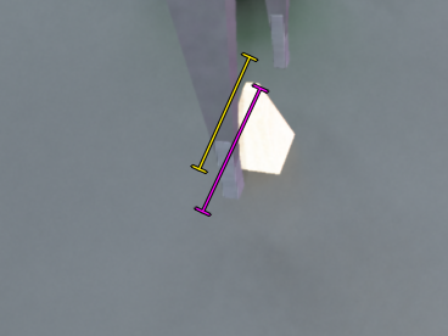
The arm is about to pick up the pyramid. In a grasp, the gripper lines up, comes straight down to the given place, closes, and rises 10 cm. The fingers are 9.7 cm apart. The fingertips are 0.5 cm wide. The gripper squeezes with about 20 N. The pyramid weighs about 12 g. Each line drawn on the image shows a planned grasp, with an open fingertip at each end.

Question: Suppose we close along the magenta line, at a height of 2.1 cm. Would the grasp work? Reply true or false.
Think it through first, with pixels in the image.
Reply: Open fingertips: (202, 211) and (260, 88)
Way in: clear.
The fingers overlap it by 2.1 cm from their tips.
Width at the pads: 1.9 cm
Once gripped, the pads press on it about 20° from head-on.
Weight: about 12 g
Center of mass: (255, 131), 0.5 cm horizontally from the middle of where it's gripped
The pads can hold that.
Answer: true
